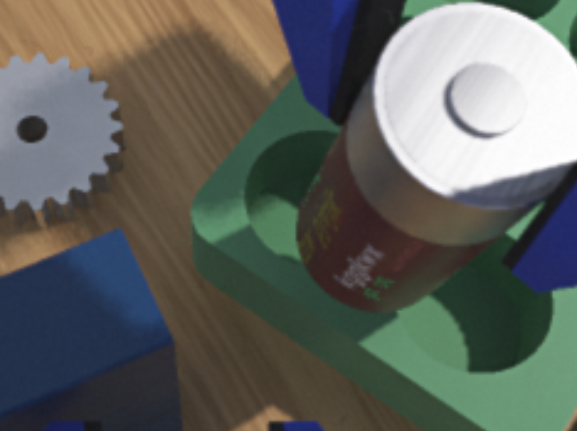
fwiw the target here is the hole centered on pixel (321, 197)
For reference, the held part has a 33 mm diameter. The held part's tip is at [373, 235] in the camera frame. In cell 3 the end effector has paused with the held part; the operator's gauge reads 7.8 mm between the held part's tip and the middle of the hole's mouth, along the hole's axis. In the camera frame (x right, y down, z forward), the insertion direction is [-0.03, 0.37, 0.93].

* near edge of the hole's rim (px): [297, 264]
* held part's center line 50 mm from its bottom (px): [458, 133]
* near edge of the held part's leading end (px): [349, 307]
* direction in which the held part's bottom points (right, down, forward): [-0.12, 0.28, 0.95]
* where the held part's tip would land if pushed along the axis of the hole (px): [367, 250]
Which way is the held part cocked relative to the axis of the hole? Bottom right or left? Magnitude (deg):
left, 7°
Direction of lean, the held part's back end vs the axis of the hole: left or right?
right
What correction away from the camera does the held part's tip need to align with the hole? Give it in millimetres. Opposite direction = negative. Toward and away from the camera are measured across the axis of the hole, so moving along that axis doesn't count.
9
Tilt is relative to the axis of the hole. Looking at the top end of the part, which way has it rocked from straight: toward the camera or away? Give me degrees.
Toward the camera, 3°
